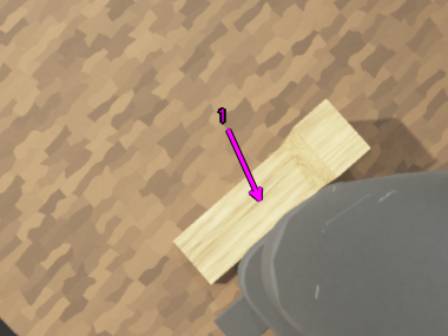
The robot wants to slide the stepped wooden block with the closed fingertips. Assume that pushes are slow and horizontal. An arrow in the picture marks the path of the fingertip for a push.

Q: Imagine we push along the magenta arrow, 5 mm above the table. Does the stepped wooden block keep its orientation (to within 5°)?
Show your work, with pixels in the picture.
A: The push goes from (228, 130) to (259, 199).
In the picture, it goes mostly down.
The center of mass is at (289, 177). Projected to the push's height, it's at (286, 180).
The push's line passes left of the center of mass.
Pushing down, left of the center of mass, turns it counterclockwise.
Answer: No
